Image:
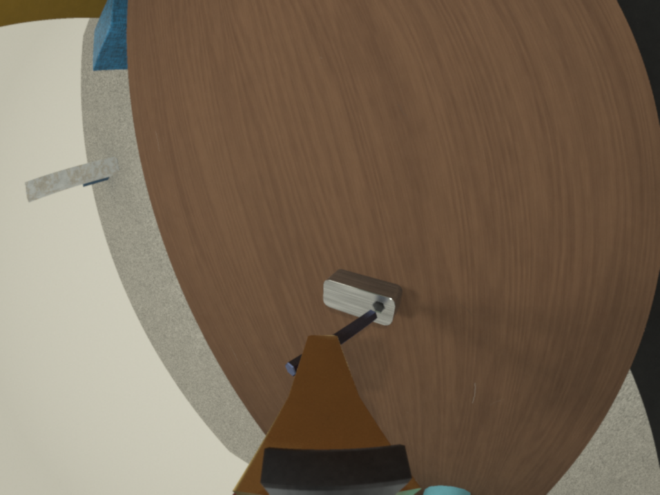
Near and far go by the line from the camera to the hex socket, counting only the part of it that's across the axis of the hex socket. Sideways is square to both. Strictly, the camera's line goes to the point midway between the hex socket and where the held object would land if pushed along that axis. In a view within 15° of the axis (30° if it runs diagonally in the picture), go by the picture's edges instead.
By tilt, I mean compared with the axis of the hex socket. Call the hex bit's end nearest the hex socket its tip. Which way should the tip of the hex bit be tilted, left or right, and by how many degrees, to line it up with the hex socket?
Left, 14 degrees
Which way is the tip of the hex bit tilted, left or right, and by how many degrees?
Right, 14 degrees
